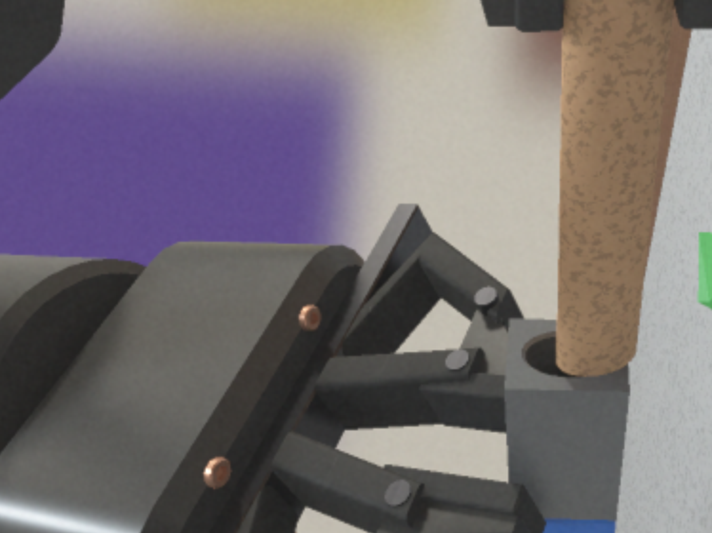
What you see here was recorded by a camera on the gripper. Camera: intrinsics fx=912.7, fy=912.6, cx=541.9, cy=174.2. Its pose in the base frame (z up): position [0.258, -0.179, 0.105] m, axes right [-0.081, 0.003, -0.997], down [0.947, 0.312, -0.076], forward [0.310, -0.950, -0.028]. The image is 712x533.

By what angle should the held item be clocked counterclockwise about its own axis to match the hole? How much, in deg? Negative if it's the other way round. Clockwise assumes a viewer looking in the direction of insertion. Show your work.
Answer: Across its tip, its midline runs from (557,364) to (634,345)
Matched to the hole, that would run from (555,353) to (637,355)
So it's rolled about 18° counterclockwise
So: -18
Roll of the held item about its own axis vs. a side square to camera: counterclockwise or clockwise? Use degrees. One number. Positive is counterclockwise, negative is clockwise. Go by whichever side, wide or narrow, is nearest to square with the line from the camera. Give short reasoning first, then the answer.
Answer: Across its tip, its midline runs from (557,364) to (634,345)
Square to the camera, that would run from (556,351) to (637,357)
So it's rolled about 22° counterclockwise
So: 22
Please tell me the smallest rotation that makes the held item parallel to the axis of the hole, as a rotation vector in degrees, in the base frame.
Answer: [0, 0, 0]
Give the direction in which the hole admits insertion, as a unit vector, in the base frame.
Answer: [0.92, -0.39, -0.08]
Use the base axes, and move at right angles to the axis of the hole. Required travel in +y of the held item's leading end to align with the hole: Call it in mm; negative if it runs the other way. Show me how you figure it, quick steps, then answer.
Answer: Move right ≈ -4.4 mm, along [-0.05, 0.07, -1.00]
Move away from the camera ≈ 0.0 mm, along [-0.39, -0.92, -0.04]
y: -4.4 × 0.07 + 0.0 × -0.92 = -0.3 mm
So: -0.3
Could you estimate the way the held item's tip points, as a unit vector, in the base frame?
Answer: [0.92, -0.39, -0.08]
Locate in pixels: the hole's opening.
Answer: (567,353)
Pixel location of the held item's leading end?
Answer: (596,354)
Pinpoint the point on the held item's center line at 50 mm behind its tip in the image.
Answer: (614,77)
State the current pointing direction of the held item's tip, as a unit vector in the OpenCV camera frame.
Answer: [0.00, 0.76, 0.65]
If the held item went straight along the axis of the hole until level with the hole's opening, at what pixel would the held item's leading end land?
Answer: (596,355)
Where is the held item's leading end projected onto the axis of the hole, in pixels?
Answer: (567,353)
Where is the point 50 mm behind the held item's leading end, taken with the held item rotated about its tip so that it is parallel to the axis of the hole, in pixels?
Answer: (614,77)
